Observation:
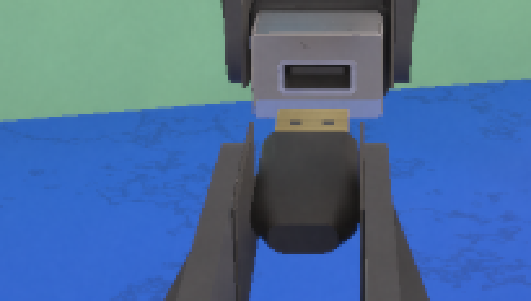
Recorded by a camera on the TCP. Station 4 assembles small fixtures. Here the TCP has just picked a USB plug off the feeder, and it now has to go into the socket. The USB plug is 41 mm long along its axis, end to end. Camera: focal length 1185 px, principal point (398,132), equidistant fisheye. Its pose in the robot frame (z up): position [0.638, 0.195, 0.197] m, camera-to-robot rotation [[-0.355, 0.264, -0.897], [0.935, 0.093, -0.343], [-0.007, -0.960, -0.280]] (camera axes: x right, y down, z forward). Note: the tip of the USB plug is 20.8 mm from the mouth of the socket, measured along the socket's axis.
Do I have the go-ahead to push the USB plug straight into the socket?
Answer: Yes. It's lined up and straight, so guide it straight in.
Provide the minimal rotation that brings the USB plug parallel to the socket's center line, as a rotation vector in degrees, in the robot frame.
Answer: [0, 0, 0]
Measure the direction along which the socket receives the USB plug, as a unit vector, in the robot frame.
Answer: [-0.92, -0.38, 0.13]
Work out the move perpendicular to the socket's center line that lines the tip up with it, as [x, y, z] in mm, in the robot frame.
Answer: [0.0, 0.0, 0.0]
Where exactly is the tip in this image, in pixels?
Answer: (313,121)
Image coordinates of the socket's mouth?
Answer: (317,77)
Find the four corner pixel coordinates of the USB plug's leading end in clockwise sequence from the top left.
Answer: (277,109), (348,108), (348,133), (278,133)
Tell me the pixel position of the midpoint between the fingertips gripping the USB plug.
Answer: (307,181)
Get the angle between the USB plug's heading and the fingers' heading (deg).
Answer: 0
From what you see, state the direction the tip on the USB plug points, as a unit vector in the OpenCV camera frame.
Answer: [-0.03, -0.40, 0.92]
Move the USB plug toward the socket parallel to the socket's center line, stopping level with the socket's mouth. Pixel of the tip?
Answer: (317,77)
